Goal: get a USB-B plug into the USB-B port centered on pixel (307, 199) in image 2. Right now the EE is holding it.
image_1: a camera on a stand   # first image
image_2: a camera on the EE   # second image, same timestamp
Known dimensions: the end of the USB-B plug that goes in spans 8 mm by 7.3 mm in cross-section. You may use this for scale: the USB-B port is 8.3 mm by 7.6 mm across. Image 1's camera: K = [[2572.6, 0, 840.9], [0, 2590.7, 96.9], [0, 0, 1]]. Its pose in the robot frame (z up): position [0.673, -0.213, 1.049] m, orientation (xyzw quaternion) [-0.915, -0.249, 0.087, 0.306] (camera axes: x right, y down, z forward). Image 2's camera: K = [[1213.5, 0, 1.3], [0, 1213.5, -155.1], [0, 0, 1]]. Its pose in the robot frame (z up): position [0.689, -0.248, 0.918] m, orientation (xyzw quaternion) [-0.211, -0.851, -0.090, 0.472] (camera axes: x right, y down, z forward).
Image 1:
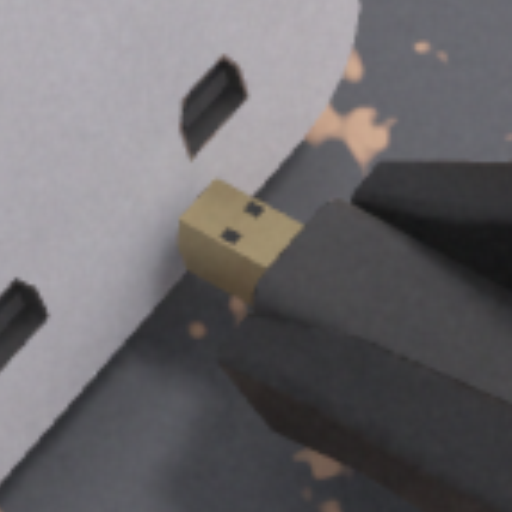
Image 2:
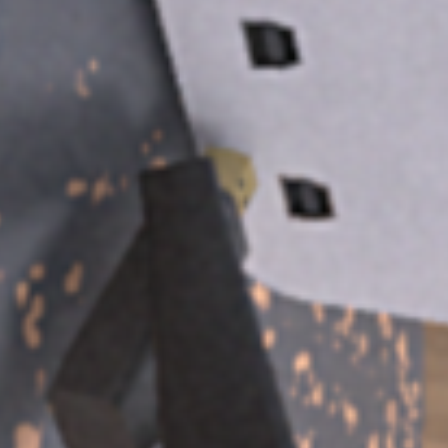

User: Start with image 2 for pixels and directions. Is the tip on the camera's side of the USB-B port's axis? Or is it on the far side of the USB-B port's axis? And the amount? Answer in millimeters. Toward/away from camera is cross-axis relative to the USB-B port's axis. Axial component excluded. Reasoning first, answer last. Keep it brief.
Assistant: Image 2: tip at [233, 167], USB-B port at [307, 199]
Image 1: tip at [203, 218], USB-B port at [211, 102]
Let g be the gap along the axis, d the offset away from image 2's camera, and s the offset to the right in image 2
s ≈ -12.2 mm
In image 2 it looks 0.4 mm out along the axis: 0.71 g + 0.7 d + 0.03 s = 0.4
In image 1 it looks 10.2 mm across the axis (down is positive): -0.57 d - 0.82 s = 10.2
Solving: g = 1.4 mm, d = -0.3 mm
Answer: Camera's side, 0.3 mm
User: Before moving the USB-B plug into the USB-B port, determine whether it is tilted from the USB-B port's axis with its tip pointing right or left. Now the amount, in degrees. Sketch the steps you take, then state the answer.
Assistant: Tip at [233, 167]
50 mm back along its center line: [102, 414]
If it were straight, that would be at [110, 418]
The difference has a component of 8.5 px left
At about 8.09 px/mm, that's 8.5 / 8.09 = 1.1 mm
Its tail end leans asin(1.1 / 50) = 1° that way, so its tip points right
Answer: Right, 1°
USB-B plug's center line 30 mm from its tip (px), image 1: [453, 357]
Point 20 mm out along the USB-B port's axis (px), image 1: [379, 190]
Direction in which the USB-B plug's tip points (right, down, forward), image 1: [-0.86, -0.42, 0.30]
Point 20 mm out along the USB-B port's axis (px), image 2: [270, 291]
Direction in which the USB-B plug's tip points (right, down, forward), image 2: [0.48, -0.44, 0.76]
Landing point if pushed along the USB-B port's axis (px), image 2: [236, 162]
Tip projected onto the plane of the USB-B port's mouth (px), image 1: [193, 212]
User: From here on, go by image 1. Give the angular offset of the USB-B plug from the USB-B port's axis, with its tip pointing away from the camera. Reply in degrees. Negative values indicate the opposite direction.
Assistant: -1
